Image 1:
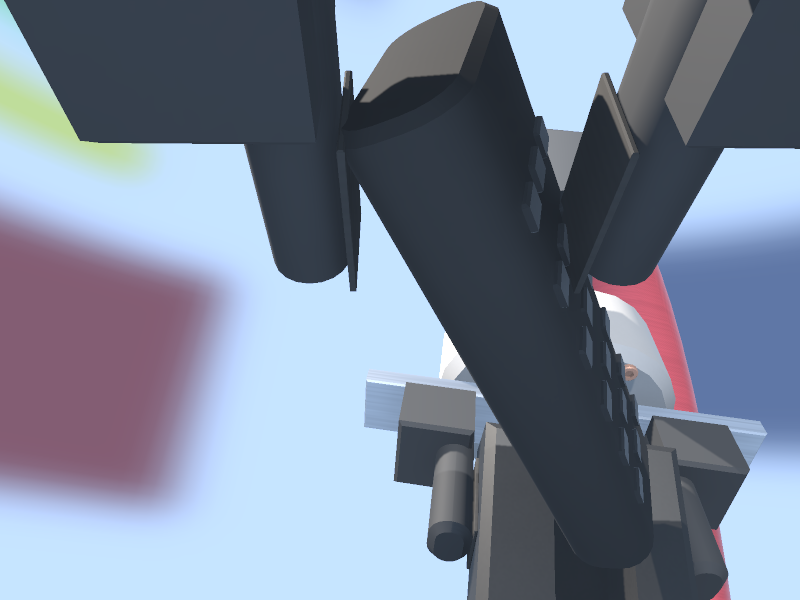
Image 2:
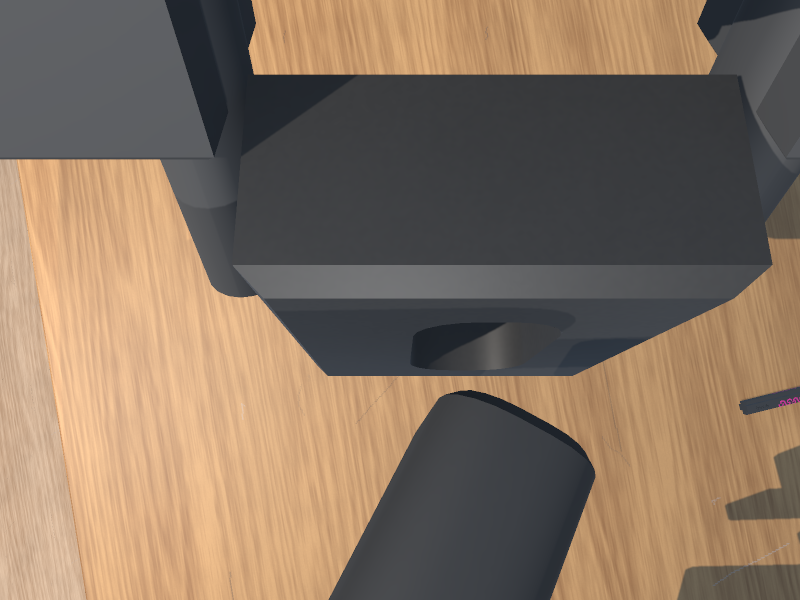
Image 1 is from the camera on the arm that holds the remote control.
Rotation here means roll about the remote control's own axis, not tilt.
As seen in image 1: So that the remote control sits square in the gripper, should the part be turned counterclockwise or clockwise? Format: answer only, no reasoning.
counterclockwise
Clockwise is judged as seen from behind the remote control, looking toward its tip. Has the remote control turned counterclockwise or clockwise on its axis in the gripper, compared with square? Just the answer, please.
clockwise
